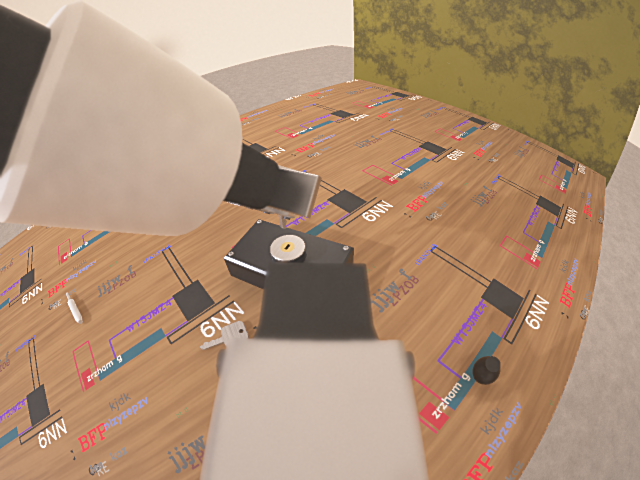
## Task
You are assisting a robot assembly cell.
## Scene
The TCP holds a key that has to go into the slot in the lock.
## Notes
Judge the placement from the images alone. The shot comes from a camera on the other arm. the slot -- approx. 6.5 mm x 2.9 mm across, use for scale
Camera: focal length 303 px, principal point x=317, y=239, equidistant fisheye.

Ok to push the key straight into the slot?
Yes. It's lined up and straight, so slide it straight in.
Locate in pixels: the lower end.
x=284, y=227
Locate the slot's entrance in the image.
x=287, y=246
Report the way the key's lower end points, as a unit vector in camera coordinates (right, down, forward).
[0.05, 0.71, 0.70]
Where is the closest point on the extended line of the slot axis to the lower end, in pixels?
x=284, y=227
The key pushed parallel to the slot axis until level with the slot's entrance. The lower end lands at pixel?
x=287, y=246
